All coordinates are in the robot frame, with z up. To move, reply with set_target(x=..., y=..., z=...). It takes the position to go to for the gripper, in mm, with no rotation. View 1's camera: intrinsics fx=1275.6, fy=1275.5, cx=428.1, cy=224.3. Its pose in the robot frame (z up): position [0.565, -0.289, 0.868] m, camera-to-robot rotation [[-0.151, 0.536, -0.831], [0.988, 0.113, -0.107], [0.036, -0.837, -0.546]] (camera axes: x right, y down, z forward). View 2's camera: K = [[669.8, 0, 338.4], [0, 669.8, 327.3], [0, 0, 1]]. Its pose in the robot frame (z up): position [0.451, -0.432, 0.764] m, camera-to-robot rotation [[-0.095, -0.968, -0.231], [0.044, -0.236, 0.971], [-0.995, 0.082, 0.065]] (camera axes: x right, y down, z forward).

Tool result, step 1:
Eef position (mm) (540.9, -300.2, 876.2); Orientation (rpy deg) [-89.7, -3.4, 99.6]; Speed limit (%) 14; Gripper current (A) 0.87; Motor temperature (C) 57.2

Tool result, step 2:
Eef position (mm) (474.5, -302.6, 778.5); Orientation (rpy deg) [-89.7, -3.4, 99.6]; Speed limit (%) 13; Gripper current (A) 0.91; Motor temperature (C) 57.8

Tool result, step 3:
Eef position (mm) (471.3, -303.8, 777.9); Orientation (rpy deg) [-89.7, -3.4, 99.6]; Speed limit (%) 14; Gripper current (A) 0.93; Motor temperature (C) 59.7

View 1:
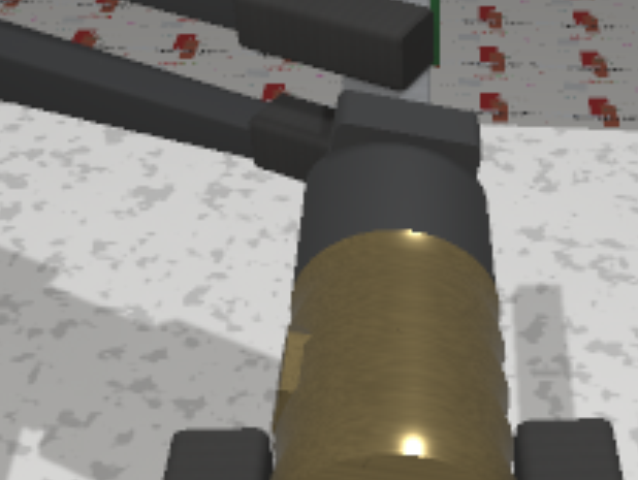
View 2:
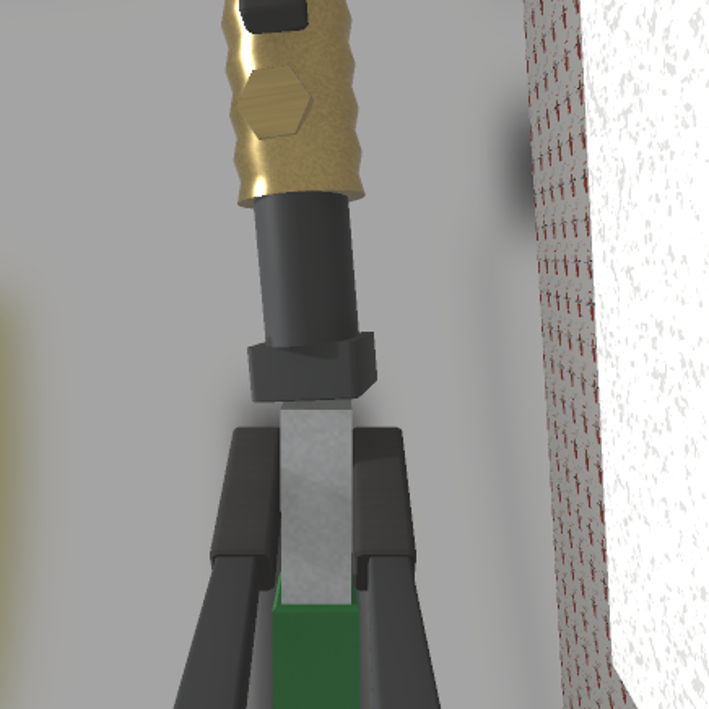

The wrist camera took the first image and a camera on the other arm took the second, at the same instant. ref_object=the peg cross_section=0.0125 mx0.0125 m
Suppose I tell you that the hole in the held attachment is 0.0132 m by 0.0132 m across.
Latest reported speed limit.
14%
